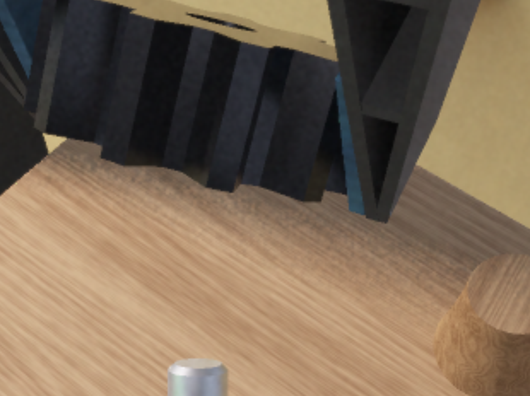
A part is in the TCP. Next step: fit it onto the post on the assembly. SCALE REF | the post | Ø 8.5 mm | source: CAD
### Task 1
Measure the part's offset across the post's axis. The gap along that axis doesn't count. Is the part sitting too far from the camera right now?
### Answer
No
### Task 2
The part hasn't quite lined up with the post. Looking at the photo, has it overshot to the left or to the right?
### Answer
It has overshot to the left.
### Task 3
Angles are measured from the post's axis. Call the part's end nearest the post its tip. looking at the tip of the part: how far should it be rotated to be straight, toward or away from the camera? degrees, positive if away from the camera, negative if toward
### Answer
-10°
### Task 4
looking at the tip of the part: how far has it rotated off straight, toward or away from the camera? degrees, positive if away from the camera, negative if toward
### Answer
+10°
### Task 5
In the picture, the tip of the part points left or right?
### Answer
left
